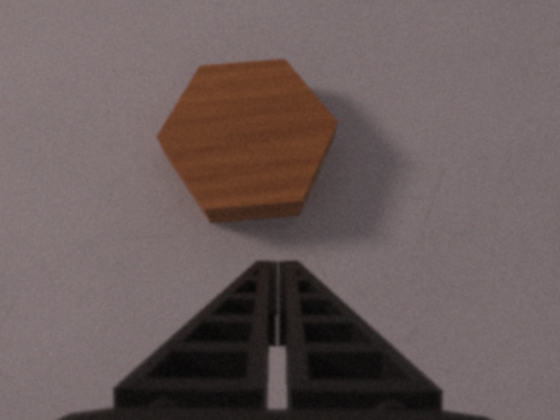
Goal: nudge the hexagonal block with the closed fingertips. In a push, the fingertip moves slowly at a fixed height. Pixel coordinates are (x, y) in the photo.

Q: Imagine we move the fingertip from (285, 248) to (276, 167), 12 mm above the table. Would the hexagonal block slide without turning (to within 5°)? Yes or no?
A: No
